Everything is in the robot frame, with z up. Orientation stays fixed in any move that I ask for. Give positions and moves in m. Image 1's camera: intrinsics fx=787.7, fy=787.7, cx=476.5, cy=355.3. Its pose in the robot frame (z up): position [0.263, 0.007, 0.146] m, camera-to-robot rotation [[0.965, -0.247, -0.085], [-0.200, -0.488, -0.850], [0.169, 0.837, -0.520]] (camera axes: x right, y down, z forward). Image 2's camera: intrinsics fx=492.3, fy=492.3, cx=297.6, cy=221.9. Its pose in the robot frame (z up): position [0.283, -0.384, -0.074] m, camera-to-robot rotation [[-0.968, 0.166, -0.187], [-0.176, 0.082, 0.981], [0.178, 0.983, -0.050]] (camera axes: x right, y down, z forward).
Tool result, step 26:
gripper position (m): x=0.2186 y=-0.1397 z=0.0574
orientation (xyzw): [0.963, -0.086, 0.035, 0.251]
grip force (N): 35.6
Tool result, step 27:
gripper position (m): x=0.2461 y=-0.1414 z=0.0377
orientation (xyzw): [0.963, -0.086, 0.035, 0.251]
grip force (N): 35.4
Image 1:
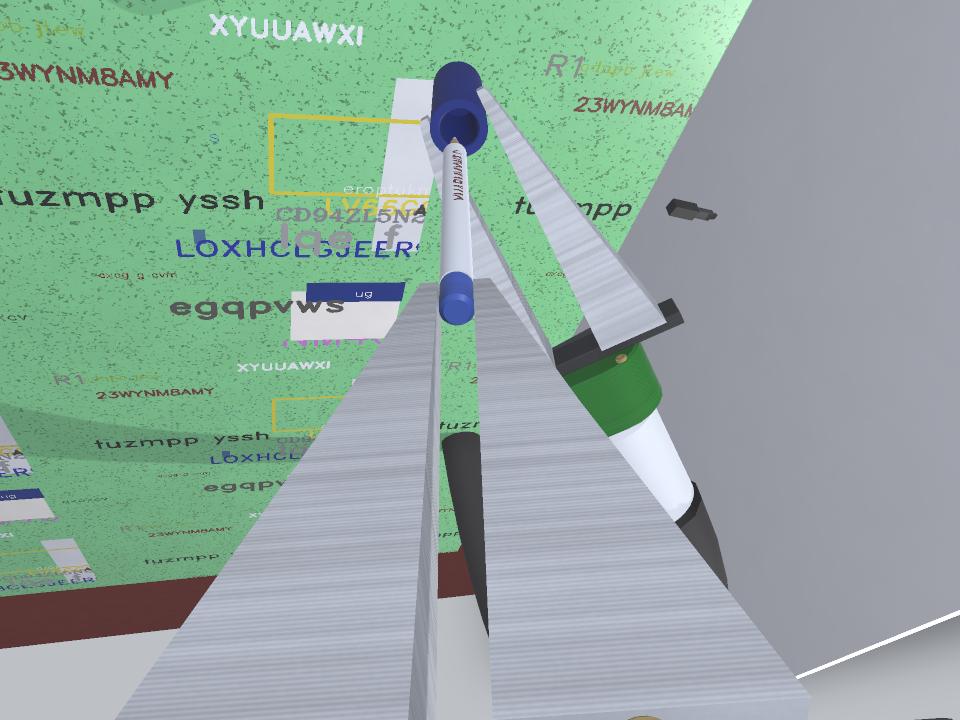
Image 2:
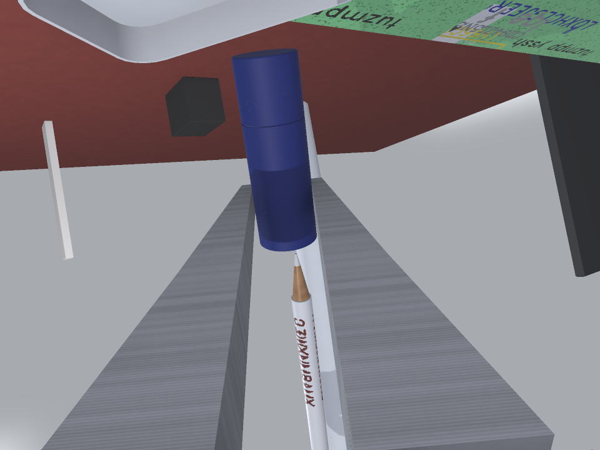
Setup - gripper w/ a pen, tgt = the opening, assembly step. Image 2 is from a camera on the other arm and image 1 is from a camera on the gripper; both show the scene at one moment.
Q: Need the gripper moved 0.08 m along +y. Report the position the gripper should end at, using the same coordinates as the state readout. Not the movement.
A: x=0.2461 y=-0.0614 z=0.0377

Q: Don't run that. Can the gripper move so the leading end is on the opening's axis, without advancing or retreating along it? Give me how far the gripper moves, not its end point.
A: x=0.0020 y=0.0007 z=-0.0003
